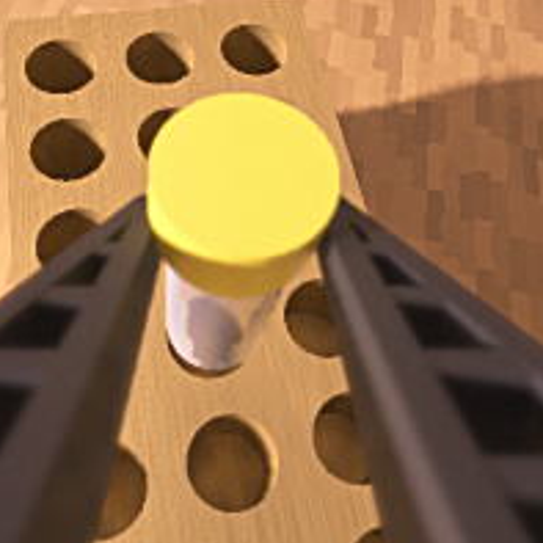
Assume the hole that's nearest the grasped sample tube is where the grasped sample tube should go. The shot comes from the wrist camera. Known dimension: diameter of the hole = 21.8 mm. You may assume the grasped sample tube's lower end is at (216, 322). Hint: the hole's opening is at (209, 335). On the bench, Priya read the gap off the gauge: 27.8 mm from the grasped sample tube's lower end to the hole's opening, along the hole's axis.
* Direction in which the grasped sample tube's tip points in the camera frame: [-0.09, 0.47, 0.88]
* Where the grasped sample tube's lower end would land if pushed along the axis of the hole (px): (209, 358)
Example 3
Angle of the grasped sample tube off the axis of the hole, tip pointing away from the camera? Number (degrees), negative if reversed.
0
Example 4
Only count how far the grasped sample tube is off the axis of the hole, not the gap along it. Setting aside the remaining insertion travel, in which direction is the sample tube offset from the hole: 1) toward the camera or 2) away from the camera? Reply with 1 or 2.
1
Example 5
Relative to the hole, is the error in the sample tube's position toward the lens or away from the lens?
Toward the lens
